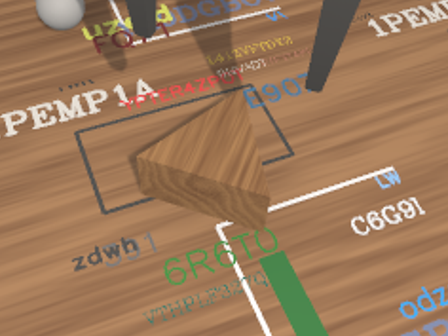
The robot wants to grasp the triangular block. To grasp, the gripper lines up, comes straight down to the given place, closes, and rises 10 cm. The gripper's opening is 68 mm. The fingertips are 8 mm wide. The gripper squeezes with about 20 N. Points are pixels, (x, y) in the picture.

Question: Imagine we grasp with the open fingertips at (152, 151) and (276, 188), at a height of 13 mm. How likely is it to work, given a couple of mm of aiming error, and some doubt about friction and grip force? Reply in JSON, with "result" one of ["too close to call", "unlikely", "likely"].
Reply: {"result": "too close to call"}
